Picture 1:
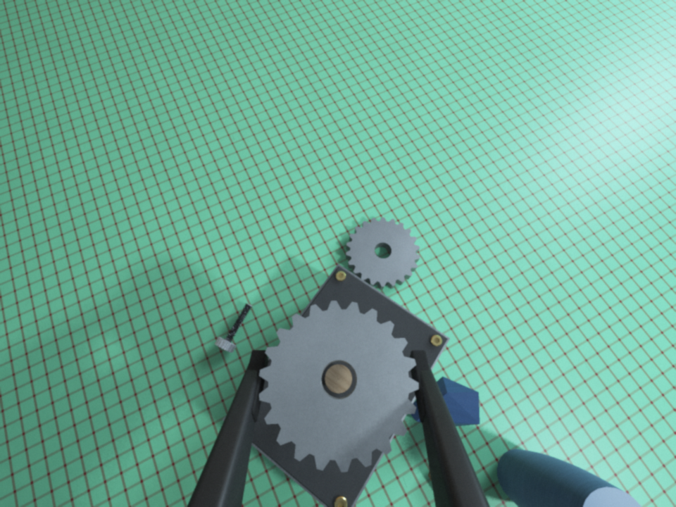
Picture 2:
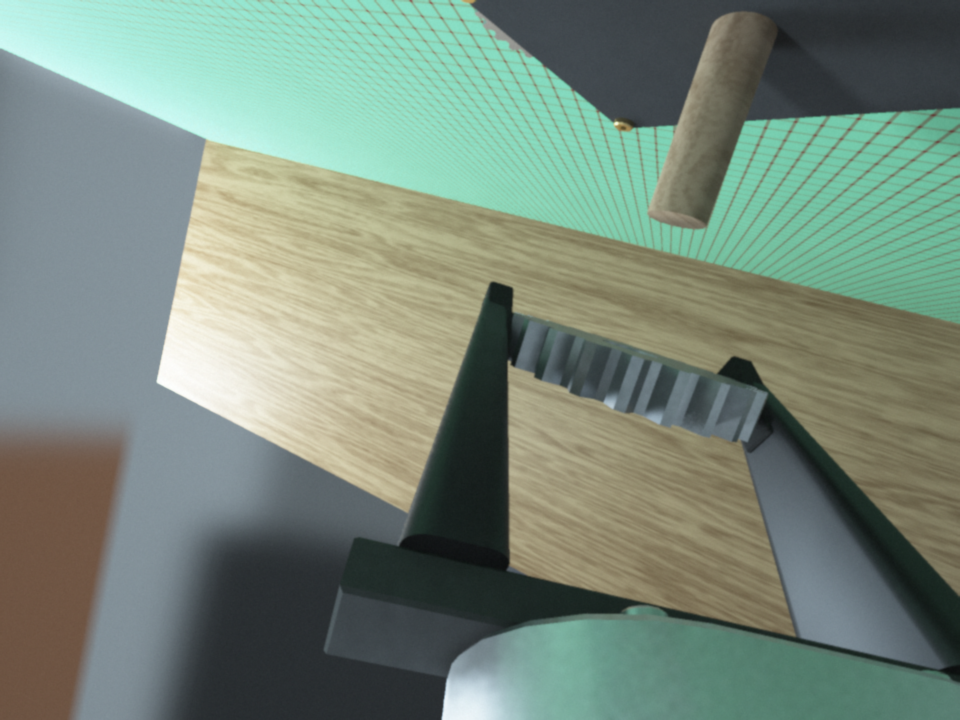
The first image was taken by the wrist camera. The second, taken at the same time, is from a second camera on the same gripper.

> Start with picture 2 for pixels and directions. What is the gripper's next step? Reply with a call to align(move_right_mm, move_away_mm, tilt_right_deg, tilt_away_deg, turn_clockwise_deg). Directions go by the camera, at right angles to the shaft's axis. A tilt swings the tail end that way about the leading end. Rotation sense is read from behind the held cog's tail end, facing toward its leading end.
align(0.0, 0.1, 0, 0, 0)
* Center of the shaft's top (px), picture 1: (338, 378)
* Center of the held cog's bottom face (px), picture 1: (338, 379)
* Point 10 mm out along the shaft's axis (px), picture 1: (338, 378)
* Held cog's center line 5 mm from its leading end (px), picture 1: (338, 379)
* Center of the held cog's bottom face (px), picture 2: (629, 348)
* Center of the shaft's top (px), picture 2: (676, 220)
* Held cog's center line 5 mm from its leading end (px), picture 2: (622, 369)
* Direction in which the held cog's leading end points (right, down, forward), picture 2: [0.29, -0.95, -0.15]
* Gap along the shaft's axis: 29.9 mm
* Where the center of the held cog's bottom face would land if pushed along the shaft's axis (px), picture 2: (675, 219)
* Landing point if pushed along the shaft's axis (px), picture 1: (338, 378)
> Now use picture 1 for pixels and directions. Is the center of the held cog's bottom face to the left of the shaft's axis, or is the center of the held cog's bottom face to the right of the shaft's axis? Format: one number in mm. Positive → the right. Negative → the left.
+0.1
